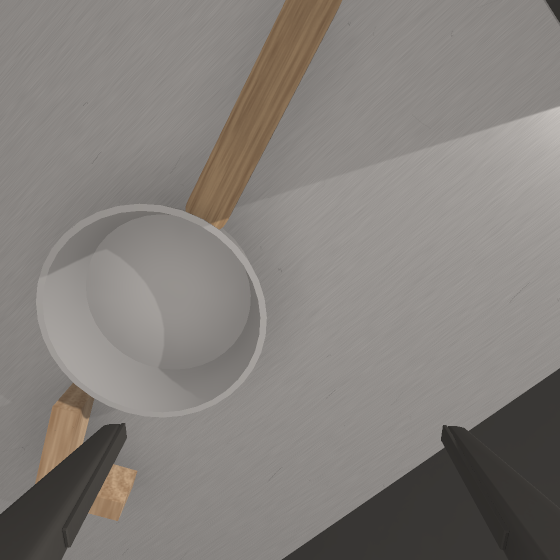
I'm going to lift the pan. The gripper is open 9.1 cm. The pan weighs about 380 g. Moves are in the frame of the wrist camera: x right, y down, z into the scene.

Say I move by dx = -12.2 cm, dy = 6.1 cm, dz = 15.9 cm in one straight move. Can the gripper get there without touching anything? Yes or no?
Yes

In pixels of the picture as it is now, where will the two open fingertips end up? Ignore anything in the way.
[26, 439] and [165, 440]
